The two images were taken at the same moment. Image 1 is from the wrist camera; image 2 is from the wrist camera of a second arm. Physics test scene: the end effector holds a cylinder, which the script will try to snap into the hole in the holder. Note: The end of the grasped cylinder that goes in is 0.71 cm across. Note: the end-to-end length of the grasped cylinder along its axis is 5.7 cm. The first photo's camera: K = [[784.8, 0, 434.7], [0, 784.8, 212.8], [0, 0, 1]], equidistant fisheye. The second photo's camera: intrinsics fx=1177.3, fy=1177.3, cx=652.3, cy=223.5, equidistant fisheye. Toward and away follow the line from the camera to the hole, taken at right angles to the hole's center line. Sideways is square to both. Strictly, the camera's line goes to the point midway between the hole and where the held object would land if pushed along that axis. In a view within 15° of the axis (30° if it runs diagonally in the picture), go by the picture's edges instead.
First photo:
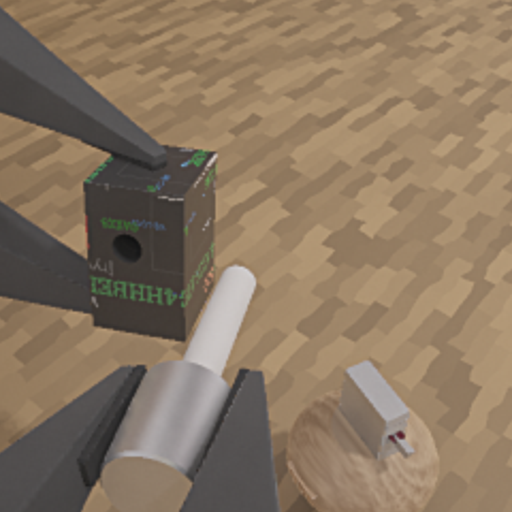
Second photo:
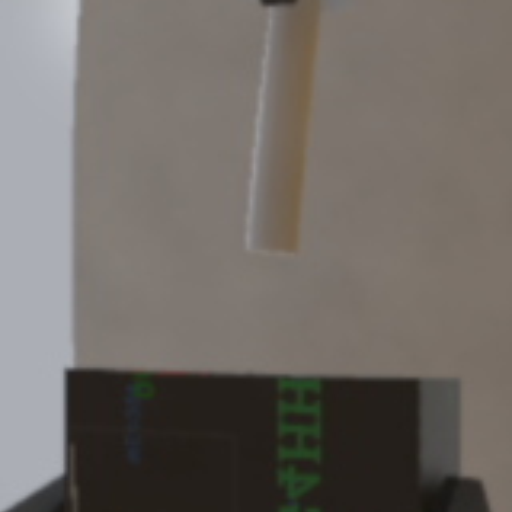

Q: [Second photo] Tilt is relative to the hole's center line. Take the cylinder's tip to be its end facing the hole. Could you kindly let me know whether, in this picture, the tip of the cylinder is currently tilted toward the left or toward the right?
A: The tip is tilted toward the left.
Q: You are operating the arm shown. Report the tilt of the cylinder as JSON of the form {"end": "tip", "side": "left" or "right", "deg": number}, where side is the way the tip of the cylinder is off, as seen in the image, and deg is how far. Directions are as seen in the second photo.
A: {"end": "tip", "side": "left", "deg": 3}
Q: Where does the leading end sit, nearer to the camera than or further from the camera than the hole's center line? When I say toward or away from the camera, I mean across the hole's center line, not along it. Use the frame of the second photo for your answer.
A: Further
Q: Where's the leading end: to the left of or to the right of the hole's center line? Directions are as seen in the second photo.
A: Right
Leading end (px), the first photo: (238, 281)
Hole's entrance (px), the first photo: (126, 248)
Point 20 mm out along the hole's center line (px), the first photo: (93, 293)
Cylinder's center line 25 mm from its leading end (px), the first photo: (206, 357)
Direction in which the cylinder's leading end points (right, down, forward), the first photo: [0.02, -0.46, 0.89]
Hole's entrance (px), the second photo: (230, 373)
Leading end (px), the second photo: (271, 252)
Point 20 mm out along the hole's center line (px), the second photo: (236, 188)
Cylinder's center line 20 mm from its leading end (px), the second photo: (285, 106)
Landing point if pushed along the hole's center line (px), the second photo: (268, 373)
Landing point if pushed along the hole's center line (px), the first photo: (255, 244)
